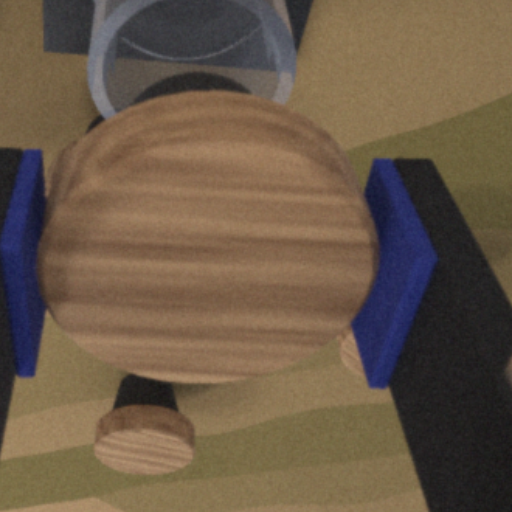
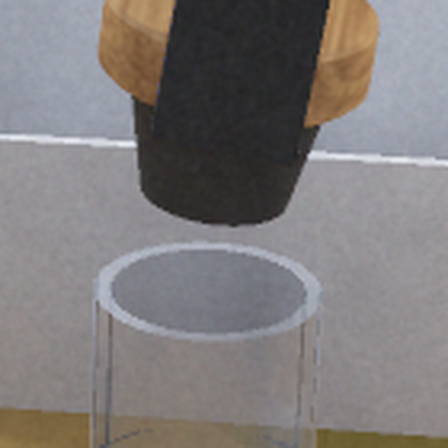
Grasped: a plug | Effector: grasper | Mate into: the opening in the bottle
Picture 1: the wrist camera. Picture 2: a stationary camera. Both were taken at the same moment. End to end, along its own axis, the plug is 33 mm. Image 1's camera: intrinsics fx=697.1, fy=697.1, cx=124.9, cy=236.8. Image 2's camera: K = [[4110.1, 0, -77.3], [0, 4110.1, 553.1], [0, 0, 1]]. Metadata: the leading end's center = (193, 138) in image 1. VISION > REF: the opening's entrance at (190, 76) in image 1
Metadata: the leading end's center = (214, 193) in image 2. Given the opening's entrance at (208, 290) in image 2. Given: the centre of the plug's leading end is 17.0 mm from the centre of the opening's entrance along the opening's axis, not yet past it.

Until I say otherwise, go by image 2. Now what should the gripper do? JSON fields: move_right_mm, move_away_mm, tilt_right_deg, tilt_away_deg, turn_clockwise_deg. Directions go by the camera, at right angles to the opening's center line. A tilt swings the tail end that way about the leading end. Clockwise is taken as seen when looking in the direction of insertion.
{"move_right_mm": -0.2, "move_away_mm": 0.0, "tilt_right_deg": -6, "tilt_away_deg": 1, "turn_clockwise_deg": 0}
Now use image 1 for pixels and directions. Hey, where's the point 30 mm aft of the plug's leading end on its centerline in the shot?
(204, 271)
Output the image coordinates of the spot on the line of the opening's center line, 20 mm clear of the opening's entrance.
(193, 151)
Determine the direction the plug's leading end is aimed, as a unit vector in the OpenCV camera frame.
[0.03, -0.67, 0.74]
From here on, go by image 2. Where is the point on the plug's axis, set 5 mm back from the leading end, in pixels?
(218, 164)
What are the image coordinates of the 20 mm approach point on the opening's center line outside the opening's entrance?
(213, 175)
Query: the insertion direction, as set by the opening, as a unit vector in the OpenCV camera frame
[0.00, 0.87, 0.49]
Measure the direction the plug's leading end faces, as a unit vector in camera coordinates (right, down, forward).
[-0.10, 0.86, 0.51]
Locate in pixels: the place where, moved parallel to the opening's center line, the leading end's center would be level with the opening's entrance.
(209, 290)
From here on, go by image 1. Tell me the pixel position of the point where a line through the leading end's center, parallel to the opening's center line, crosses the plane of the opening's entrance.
(191, 75)
